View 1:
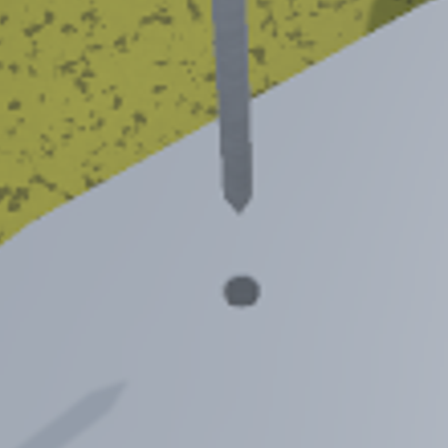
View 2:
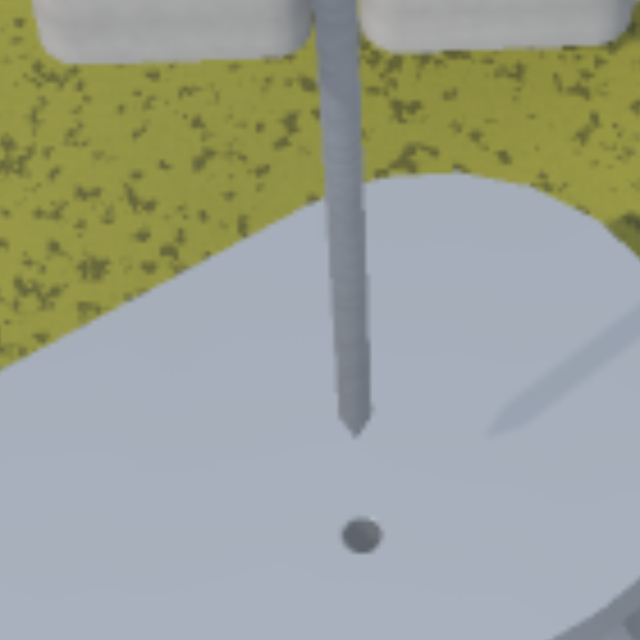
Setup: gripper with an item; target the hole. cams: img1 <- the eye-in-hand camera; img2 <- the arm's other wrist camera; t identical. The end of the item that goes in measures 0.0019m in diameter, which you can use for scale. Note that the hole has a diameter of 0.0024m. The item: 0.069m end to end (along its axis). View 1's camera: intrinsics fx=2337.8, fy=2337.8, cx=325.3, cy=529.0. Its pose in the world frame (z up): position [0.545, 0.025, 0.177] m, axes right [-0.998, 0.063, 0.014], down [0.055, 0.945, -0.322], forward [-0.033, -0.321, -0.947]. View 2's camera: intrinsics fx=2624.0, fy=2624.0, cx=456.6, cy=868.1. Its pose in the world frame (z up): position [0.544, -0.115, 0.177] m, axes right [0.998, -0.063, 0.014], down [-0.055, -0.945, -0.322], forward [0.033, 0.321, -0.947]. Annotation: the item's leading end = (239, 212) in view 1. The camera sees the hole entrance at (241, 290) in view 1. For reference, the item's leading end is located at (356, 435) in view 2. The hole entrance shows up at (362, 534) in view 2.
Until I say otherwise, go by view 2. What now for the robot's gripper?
It's lined up and straight, so guide it straight in.
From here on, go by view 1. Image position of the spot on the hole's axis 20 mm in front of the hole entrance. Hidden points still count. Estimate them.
(234, 153)
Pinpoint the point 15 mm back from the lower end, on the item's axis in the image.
(233, 95)
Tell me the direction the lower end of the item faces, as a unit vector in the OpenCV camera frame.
[-0.01, 0.32, 0.95]
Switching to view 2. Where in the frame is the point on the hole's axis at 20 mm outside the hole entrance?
(354, 372)
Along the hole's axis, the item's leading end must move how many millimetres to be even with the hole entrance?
12.4 mm
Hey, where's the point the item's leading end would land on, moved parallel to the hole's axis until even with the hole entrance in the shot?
(360, 531)
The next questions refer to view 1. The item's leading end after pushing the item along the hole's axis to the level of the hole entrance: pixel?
(242, 293)
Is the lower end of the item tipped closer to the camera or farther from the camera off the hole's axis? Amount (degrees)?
0°
